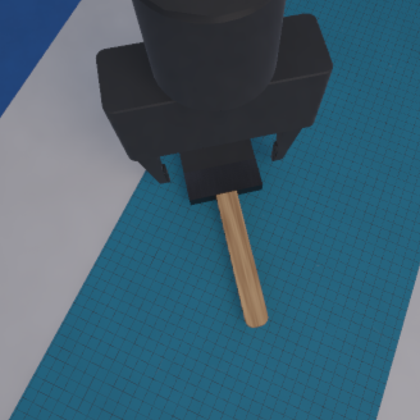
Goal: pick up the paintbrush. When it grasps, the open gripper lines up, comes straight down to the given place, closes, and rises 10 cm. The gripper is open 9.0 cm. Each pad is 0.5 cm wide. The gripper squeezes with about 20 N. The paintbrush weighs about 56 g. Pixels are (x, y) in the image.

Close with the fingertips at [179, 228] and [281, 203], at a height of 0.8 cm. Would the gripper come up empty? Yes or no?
No
